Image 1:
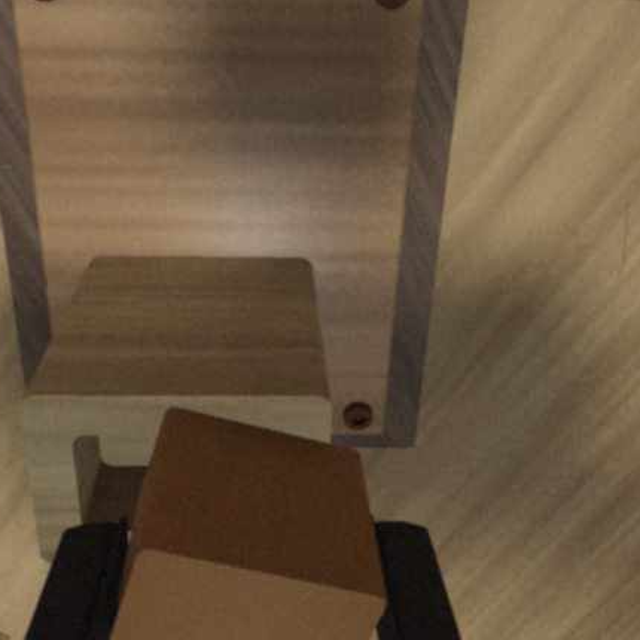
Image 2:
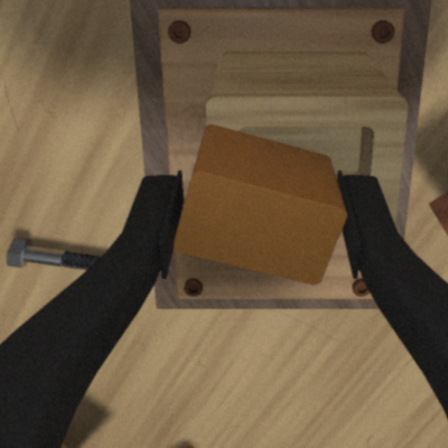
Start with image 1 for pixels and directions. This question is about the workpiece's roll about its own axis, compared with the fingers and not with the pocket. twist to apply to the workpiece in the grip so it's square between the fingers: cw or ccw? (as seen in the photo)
ccw
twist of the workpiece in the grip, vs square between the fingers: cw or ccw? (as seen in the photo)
cw
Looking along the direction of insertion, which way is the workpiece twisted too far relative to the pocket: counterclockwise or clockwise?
clockwise
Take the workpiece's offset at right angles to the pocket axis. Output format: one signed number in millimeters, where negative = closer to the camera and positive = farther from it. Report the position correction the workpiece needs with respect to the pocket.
2.8
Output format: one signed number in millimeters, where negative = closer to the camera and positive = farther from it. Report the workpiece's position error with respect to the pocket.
-2.8
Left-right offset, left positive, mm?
-9.2 mm
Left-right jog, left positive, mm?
9.2 mm
